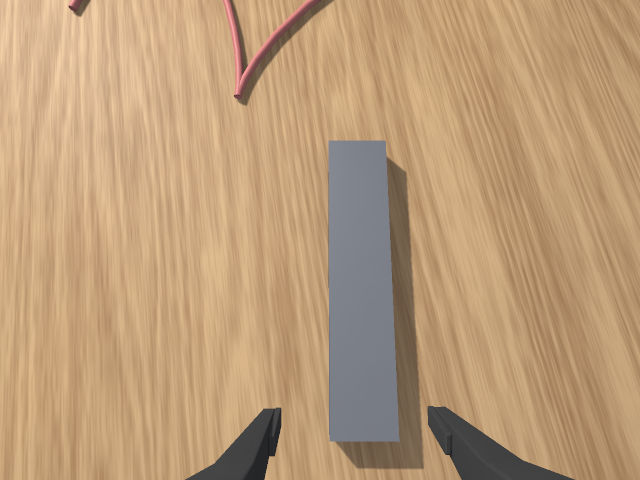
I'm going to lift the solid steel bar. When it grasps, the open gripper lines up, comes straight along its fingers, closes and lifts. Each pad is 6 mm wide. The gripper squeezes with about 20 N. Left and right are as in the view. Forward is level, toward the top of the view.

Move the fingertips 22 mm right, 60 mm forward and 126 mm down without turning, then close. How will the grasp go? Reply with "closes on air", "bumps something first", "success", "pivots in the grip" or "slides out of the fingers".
bumps something first
